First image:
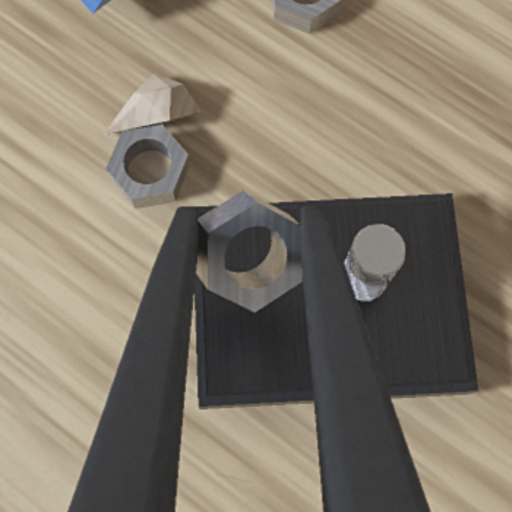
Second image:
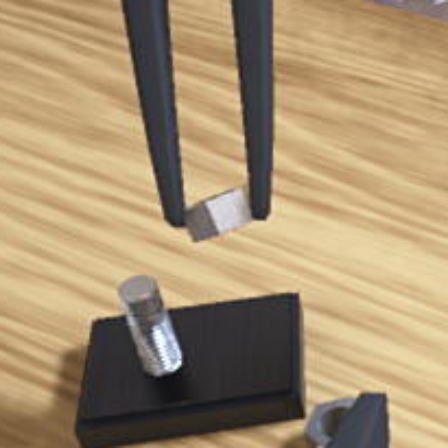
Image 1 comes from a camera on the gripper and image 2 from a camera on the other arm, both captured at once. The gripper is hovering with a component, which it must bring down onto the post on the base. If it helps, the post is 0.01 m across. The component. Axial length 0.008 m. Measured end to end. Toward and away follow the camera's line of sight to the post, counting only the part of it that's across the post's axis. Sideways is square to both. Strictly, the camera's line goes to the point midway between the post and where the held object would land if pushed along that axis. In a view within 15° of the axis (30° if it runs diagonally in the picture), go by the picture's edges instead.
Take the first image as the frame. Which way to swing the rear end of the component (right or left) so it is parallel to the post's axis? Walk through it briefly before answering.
Bottom at (241,242)
10 mm back along its center line: (258,260)
If it were straight, that would be at (241,228)
The difference has a component of 17.0 px right
At about 6.23 px/mm, that's 17.0 / 6.23 = 2.7 mm
Its rear end leans asin(2.7 / 10) = 16° that way, so its bottom points left
=> left

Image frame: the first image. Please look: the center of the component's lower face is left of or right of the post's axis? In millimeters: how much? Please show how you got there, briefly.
Bottom at (241,242), post at (379,249)
Gap along the axis ≈ 14.2 mm
Pushed straight on, it lands at (242,259)
Its miss has a component of 137.4 px left
Scale that way ≈ 5.44 px/mm
Offset = 137.4 / 5.44 = 25.3 mm
=> 25.3 mm left

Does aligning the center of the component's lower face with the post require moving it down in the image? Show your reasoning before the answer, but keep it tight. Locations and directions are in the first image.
Bottom at (241,242), post at (379,249)
Gap along the axis ≈ 14.2 mm
Pushed straight on, it lands at (242,259)
Its miss has a component of 10.7 px down in the image
Scale that way ≈ 5.39 px/mm
Offset = 10.7 / 5.39 = 2.0 mm
=> no

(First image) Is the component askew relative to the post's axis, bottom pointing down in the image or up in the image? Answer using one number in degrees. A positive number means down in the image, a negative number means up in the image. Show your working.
Bottom at (241,242)
10 mm back along its center line: (258,260)
If it were straight, that would be at (241,228)
The difference has a component of 29.8 px down in the image
At about 6.15 px/mm, that's 29.8 / 6.15 = 4.8 mm
Its rear end leans asin(4.8 / 10) = 29° that way, so its bottom points up in the image
=> -29
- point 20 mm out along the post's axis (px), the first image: (394,222)
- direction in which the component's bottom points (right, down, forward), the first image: [-0.27, -0.15, 0.95]
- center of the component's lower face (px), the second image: (227,228)
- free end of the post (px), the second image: (137,286)
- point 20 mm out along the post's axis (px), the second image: (116,225)
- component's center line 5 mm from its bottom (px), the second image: (219,210)
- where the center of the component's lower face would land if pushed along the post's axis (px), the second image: (239,271)
